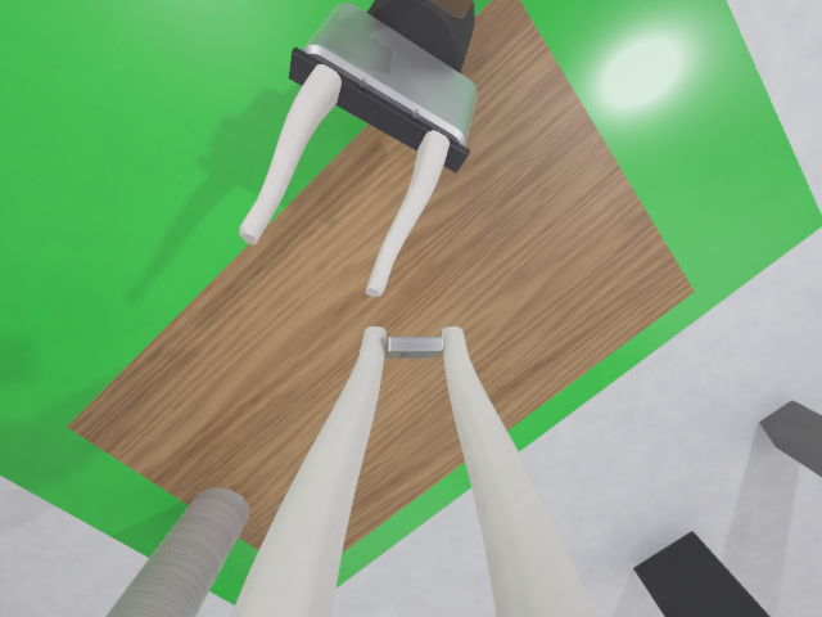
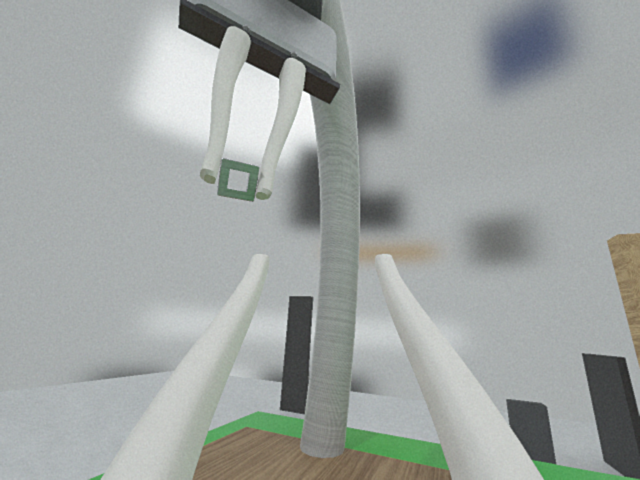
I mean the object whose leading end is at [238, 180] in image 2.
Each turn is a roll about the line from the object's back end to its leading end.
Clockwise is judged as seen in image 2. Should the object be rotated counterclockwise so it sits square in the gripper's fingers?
No

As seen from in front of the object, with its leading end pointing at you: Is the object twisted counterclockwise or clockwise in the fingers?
Counterclockwise

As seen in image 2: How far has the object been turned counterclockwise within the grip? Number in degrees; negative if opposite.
+7

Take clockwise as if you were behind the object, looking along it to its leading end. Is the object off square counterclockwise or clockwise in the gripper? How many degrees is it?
7 degrees clockwise
